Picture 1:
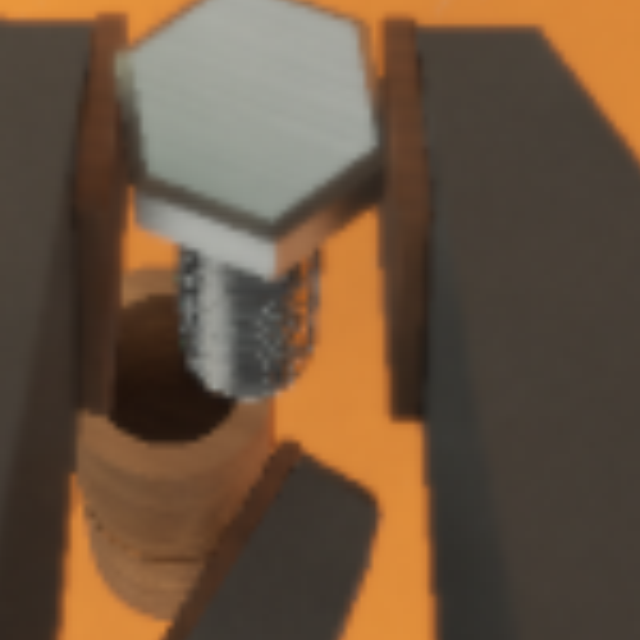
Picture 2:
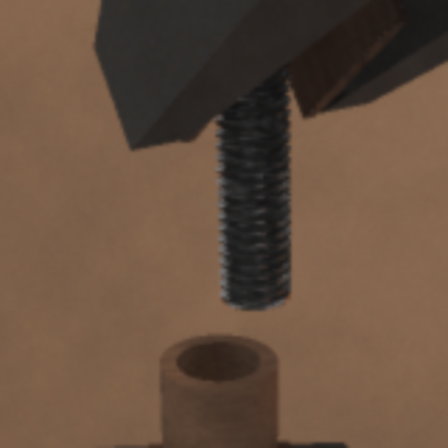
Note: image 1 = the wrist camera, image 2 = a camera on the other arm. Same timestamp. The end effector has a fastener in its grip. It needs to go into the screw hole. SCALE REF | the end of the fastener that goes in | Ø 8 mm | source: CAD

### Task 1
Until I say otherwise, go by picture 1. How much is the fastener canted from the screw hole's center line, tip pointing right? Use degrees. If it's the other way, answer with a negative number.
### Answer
0
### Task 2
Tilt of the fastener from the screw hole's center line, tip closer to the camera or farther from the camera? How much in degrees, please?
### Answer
closer, 3°
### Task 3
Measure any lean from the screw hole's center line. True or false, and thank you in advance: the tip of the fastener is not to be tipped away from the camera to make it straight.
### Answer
False
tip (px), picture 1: (247, 337)
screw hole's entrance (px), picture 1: (166, 369)
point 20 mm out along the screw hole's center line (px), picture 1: (159, 264)
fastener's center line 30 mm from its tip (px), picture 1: (251, 133)
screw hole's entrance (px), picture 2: (218, 361)
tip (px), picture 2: (255, 298)
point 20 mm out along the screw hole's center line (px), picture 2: (216, 189)
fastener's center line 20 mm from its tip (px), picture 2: (252, 118)
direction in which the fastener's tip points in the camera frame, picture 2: [0.06, 0.90, 0.43]
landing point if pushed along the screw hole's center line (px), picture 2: (255, 350)
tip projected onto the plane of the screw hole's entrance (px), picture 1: (247, 369)
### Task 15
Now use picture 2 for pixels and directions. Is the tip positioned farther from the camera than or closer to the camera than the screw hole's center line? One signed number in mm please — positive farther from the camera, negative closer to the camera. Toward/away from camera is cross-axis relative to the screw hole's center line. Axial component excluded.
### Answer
+2.5
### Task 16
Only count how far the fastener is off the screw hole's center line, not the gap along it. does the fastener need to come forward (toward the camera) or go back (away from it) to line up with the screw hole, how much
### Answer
forward, 2.5 mm
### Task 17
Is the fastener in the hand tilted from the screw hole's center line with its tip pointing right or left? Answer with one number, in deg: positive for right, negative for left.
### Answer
+1
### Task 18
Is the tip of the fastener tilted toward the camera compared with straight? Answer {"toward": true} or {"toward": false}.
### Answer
{"toward": true}
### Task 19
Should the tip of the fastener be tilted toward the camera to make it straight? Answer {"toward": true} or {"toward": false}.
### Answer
{"toward": false}
